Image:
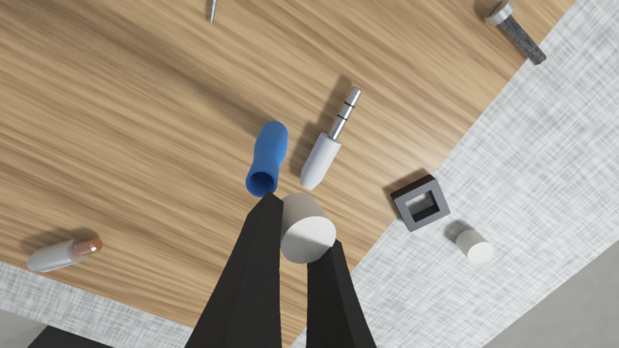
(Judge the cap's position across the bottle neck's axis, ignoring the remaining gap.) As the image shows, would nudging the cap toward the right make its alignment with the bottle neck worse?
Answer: Yes
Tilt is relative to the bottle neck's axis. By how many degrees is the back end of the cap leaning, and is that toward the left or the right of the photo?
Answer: 17°, toward the right.
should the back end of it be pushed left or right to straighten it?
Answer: left
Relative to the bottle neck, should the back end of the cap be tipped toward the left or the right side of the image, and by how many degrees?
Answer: Toward the left side, 17 degrees
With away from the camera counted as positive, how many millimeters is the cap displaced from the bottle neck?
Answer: 7.4 mm
